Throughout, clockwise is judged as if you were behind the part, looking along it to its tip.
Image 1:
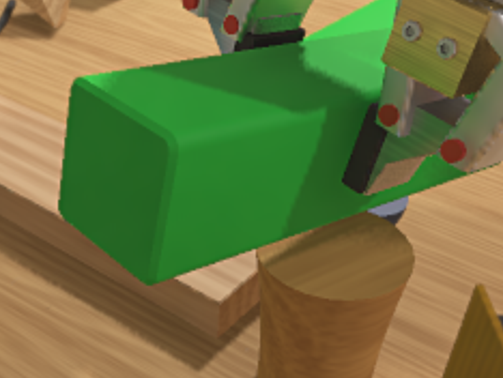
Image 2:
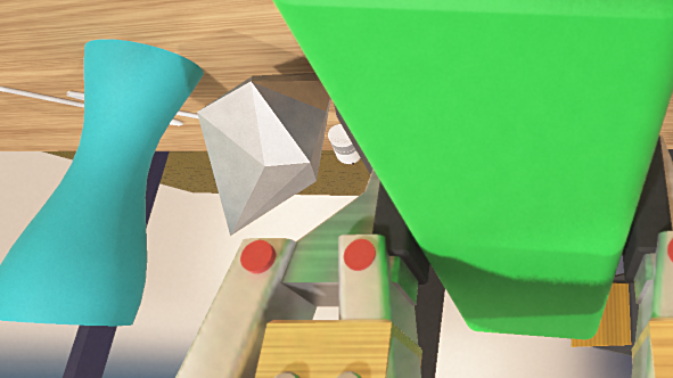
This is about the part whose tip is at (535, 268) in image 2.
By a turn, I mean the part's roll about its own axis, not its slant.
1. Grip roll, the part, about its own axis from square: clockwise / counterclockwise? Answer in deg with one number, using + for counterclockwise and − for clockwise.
-4

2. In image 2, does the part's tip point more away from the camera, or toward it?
Away

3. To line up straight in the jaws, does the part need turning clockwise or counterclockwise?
Counterclockwise
